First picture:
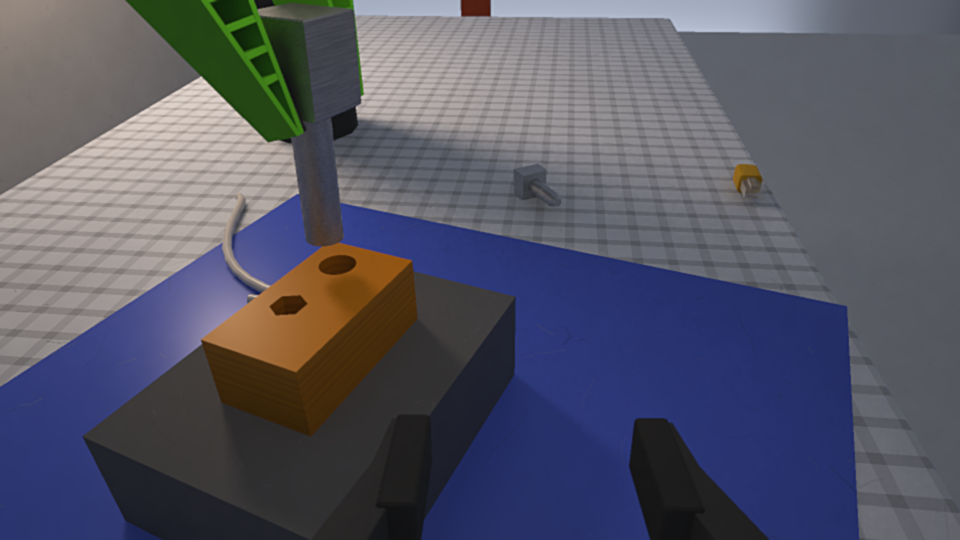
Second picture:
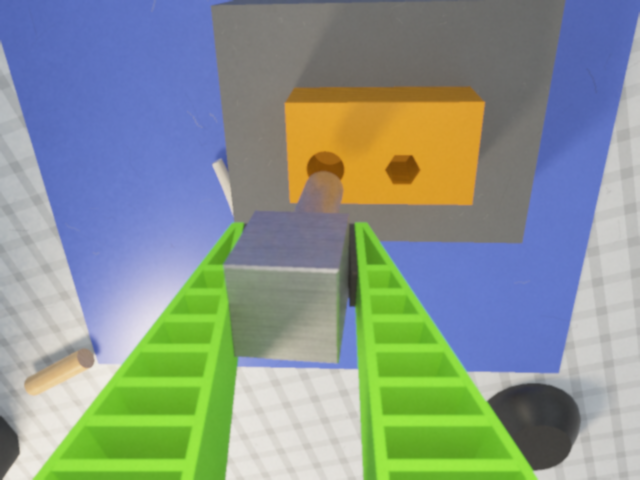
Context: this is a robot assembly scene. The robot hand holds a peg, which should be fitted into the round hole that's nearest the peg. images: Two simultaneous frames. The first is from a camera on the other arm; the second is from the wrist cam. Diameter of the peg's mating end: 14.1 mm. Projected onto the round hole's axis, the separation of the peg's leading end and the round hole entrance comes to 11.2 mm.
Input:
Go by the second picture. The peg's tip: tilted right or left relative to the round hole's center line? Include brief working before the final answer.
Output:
Tip at [324, 190]
50 mm back along its center line: [303, 254]
If it were straight, that would be at [311, 256]
The difference has a component of 8.8 px left
At about 3.6 px/mm, that's 8.8 / 3.6 = 2.4 mm
Its rear end leans asin(2.4 / 50) = 3° that way, so its tip points right
Answer: Right
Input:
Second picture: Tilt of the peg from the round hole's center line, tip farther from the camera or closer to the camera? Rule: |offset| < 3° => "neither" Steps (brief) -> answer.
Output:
Tip at [324, 190]
50 mm back along its center line: [303, 254]
If it were straight, that would be at [311, 256]
The difference has a component of 0.4 px closer to the camera
At about 3.13 px/mm, that's 0.4 / 3.13 = 0.1 mm
Its rear end leans asin(0.1 / 50) = 0° that way
Answer: neither
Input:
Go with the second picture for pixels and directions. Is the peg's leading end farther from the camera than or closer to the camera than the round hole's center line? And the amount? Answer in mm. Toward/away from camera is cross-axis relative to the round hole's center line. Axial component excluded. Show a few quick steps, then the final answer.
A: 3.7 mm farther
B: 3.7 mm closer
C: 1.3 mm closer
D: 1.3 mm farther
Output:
The second picture: tip at [324, 190], round hole at [325, 169]
The first picture: tip at [324, 237], round hole at [337, 264]
Let g be the gap along the axis, d the offset away from the second picture's camera, and s the offset to the right in the second picture
s ≈ 0.9 mm
In the second picture it looks 7.3 mm out along the axis: 0.34 g + 0.94 d - 0.01 s = 7.3
In the first picture it looks 10.8 mm out along the axis: 0.86 g + 0.4 d - 0.32 s = 10.8
Solving: g = 11.2 mm, d = 3.7 mm
Answer: A
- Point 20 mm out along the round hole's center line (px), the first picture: [329, 218]
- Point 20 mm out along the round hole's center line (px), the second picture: [321, 189]
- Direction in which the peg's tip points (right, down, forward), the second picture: [0.12, -0.45, 0.88]
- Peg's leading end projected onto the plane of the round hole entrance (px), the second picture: [326, 179]
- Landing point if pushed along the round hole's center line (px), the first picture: [329, 262]
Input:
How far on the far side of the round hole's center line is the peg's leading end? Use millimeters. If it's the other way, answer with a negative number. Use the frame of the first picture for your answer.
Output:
2.4
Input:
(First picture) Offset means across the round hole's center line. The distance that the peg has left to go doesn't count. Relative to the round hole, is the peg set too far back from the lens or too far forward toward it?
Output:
Too far back from the lens, 2.4 mm.
